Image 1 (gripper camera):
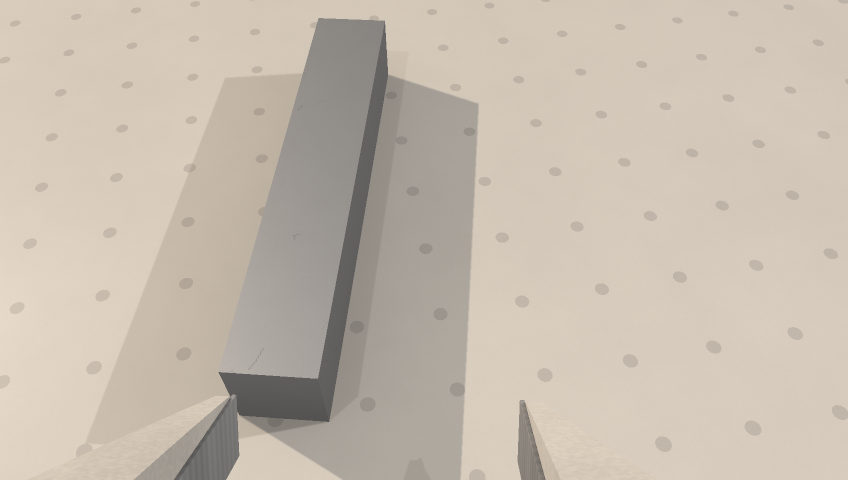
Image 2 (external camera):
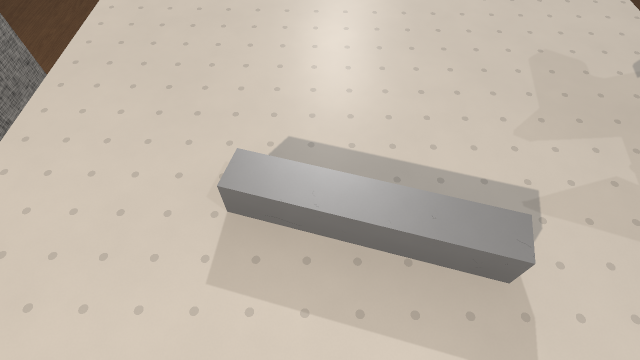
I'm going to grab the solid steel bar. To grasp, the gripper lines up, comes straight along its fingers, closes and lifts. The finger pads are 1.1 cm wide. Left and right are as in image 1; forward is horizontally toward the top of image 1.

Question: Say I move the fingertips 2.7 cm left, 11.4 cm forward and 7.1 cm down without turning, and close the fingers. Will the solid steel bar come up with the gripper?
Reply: Yes
